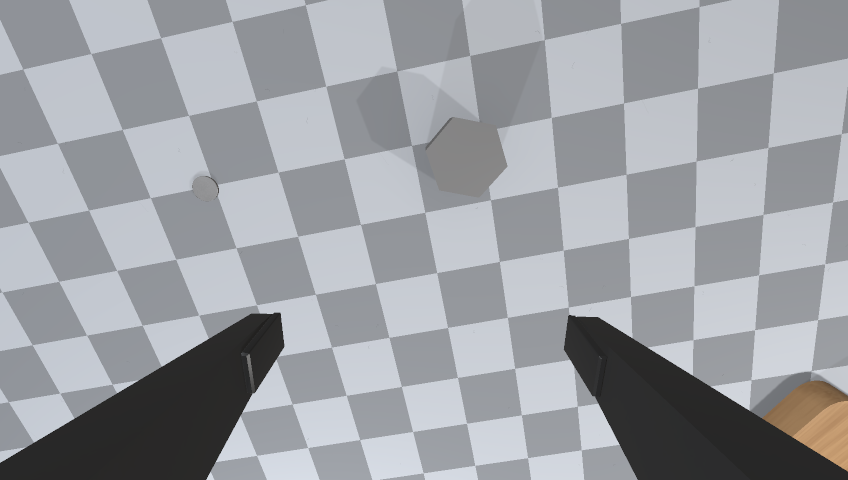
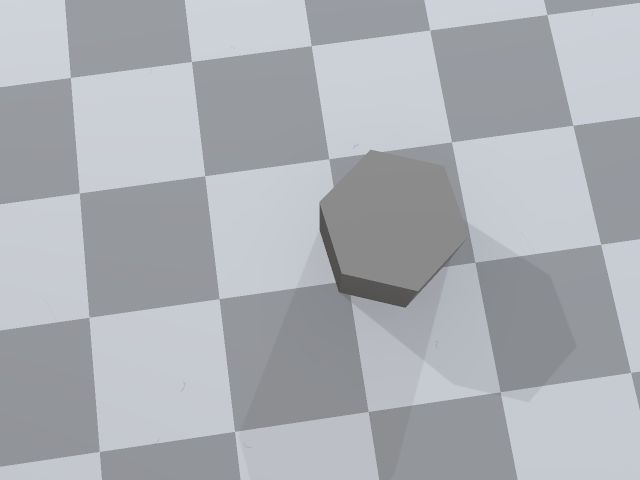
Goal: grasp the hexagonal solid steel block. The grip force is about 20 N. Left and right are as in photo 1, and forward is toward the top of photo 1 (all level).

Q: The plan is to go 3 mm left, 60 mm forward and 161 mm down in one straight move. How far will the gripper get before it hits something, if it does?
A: About 154 mm
